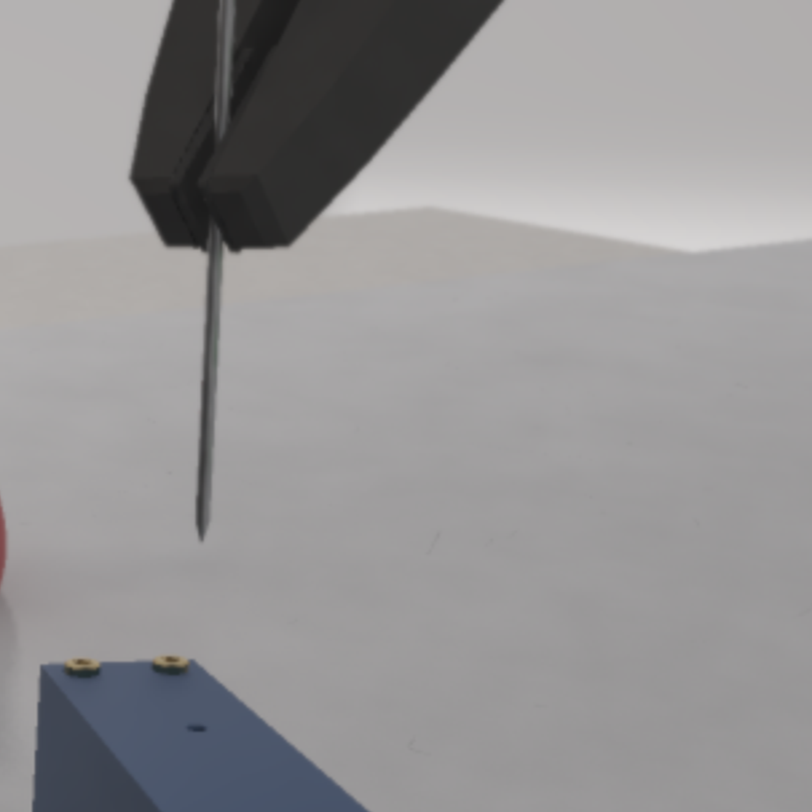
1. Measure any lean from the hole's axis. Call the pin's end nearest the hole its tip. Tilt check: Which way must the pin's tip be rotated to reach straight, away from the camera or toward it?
The tip must be rotated 2.8° away from the camera.

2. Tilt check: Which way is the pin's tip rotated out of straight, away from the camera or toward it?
The tip is rotated 2.8° toward the camera.

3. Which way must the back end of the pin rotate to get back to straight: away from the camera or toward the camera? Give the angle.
Toward the camera, 2.8°

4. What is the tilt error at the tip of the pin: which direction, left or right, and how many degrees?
Right, 2.3°

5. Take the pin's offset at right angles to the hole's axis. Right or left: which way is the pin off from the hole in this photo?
It's off to the left.

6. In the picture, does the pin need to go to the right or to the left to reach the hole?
It needs to go to the right.
